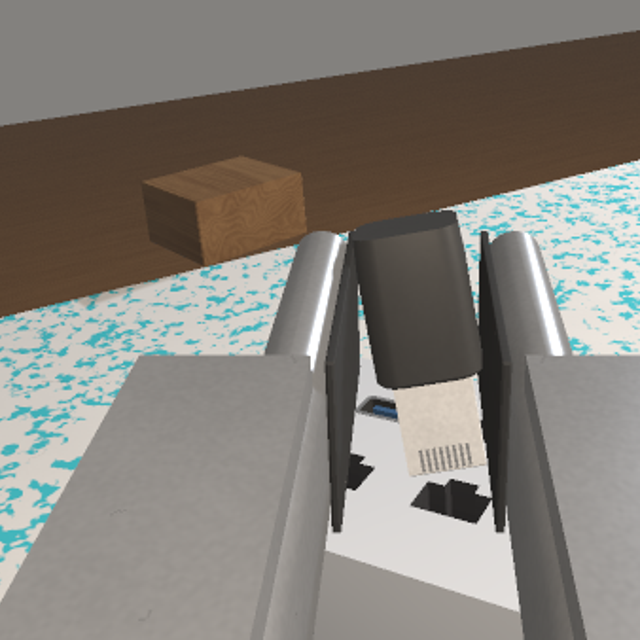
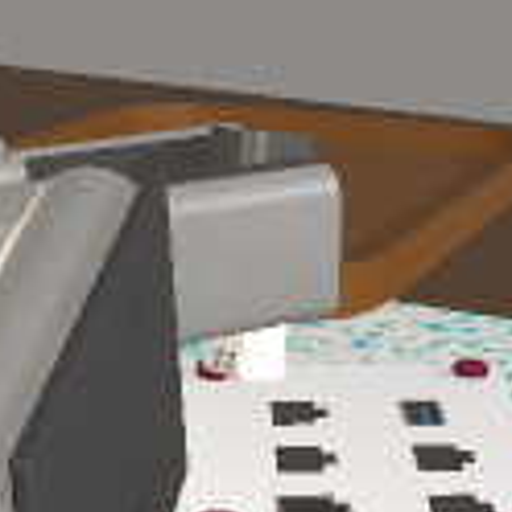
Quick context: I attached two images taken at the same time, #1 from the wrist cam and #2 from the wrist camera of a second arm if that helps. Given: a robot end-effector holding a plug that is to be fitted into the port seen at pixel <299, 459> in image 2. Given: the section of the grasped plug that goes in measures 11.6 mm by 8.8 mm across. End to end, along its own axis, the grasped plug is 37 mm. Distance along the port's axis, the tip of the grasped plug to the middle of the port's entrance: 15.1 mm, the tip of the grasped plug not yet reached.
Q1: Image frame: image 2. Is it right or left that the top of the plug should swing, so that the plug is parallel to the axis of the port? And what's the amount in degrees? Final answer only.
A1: 3° left
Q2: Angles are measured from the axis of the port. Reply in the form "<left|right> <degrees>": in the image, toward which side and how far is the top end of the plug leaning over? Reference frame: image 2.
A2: right 3
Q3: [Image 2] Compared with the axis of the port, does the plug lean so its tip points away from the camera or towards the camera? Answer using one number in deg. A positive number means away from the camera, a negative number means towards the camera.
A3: -10
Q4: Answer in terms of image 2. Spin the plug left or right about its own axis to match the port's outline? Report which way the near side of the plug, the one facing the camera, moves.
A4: left
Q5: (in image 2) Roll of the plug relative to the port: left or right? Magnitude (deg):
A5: 26° right
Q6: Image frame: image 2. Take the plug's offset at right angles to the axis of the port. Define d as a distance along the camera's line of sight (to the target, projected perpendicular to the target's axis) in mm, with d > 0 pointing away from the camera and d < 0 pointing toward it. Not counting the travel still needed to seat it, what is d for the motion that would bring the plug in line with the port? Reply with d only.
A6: 4.7
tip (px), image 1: (447, 461)
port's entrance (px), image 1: (451, 501)
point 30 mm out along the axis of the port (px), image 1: (443, 341)
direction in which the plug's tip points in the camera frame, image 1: [0.17, 0.97, 0.16]
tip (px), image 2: (241, 374)
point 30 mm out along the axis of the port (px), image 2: (305, 272)
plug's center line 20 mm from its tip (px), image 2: (253, 242)
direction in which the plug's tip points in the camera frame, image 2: [-0.08, 1.00, -0.04]
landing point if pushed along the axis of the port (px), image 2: (239, 469)
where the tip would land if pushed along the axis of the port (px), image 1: (451, 543)
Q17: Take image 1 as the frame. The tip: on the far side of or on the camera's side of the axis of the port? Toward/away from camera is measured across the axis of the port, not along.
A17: camera's side
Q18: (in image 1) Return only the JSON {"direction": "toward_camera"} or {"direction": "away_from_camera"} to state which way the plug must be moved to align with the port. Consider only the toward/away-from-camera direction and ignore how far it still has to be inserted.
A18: {"direction": "away_from_camera"}
